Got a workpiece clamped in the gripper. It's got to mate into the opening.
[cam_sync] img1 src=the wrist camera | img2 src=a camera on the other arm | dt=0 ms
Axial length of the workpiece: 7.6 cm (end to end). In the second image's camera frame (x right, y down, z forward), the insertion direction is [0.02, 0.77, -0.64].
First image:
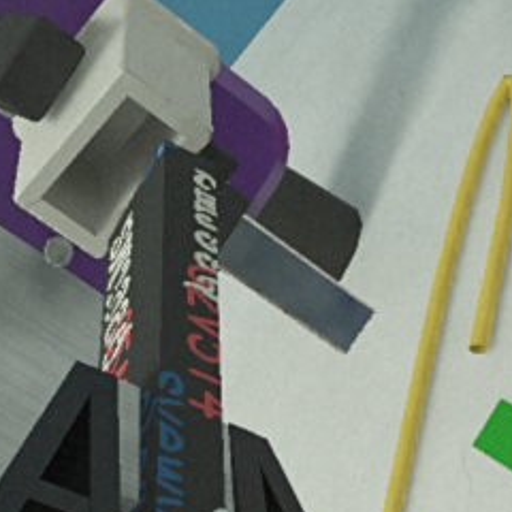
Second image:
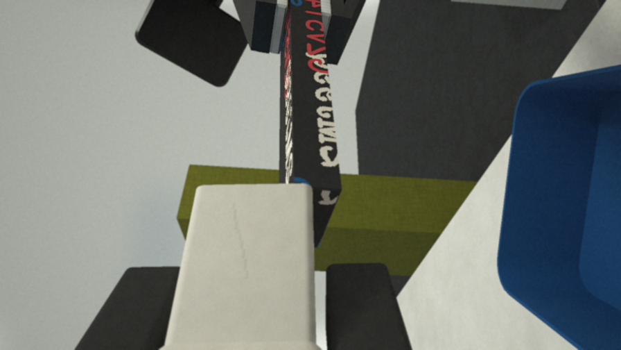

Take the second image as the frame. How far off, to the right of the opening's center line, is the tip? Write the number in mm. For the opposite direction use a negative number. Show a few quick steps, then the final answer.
Tip at (307, 220), opening at (262, 233)
Gap along the axis ≈ 3.0 mm
Pushed straight in, it lands at (307, 238)
Its miss has a component of 45.5 px right
Scale that way ≈ 7.02 px/mm
Offset = 45.5 / 7.02 = 6.5 mm
=> 6.5

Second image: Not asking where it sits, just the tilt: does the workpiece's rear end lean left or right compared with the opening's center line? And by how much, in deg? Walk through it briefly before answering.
Tip at (307, 220)
50 mm back along its center line: (299, 38)
If it were straight, that would be at (304, 36)
The difference has a component of 5.0 px left
At about 4.41 px/mm, that's 5.0 / 4.41 = 1.1 mm
Its rear end leans asin(1.1 / 50) = 1° that way, so its tip points right
=> 1° left

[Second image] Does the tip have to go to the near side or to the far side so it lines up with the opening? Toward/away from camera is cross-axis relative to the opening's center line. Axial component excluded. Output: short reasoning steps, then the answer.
The second image: tip at (307, 220), opening at (262, 233)
The first image: tip at (160, 201), opening at (111, 168)
Let g be the gap along the axis, d the offset away from the second image's camera, and s the offset to the right in the second image
s ≈ 6.5 mm
In the second image it looks 2.2 mm out along the axis: 0.85 g - 0.53 d + 0.03 s = 2.2
In the first image it looks 6.1 mm across the axis (right is positive): 0.53 d + 0.85 s = 6.1
Solving: g = 3.0 mm, d = 1.1 mm
=> Near side

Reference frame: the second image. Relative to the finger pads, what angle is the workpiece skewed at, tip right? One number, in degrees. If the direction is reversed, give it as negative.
2

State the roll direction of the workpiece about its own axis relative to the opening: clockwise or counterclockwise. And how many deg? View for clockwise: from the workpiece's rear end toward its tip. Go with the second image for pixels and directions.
12° counterclockwise

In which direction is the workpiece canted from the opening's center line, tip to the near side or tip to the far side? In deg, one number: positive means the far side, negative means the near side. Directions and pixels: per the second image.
-1
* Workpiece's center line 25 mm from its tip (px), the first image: (157, 307)
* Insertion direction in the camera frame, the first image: [0.01, -0.61, 0.79]
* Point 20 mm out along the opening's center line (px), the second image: (269, 134)
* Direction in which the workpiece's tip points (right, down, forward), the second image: [0.04, 0.76, -0.65]
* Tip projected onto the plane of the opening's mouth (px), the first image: (160, 189)

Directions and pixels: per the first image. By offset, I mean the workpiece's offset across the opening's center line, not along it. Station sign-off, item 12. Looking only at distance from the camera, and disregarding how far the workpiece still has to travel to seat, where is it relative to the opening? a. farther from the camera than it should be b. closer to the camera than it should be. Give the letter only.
a
